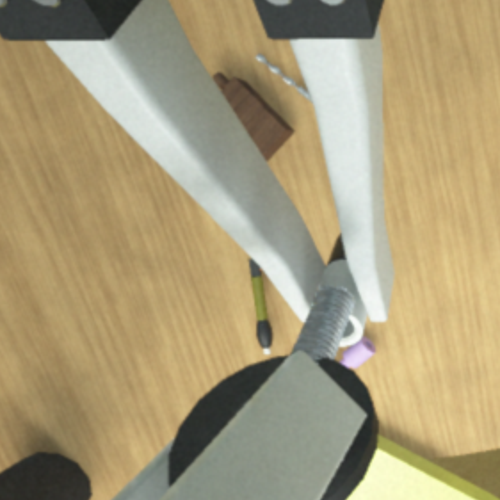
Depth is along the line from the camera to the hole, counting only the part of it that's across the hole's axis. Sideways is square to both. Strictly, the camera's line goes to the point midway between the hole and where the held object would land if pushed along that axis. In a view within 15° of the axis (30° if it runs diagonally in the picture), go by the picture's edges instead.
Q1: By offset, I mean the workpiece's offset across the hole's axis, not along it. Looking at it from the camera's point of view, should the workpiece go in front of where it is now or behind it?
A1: behind
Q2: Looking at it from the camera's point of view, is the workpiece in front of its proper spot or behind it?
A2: front
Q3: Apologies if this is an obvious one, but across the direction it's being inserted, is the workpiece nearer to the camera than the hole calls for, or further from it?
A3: nearer
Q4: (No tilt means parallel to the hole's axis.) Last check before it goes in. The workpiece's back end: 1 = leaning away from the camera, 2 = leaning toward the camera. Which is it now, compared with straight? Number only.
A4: 1
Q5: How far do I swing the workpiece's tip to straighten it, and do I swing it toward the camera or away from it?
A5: 4°, away from the camera
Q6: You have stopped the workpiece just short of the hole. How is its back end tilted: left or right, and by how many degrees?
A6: Left, 3°
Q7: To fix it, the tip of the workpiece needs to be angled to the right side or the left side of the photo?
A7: It needs to be angled to the left side.
